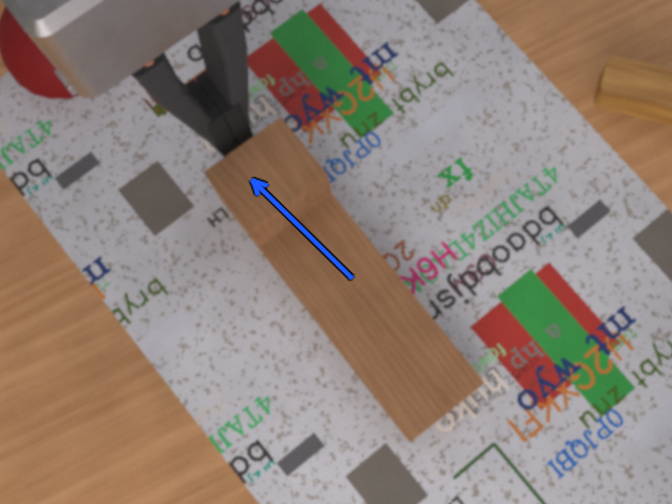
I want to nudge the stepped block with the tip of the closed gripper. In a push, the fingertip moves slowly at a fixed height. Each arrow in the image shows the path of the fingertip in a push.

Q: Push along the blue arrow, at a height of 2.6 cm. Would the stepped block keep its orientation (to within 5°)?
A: Yes.
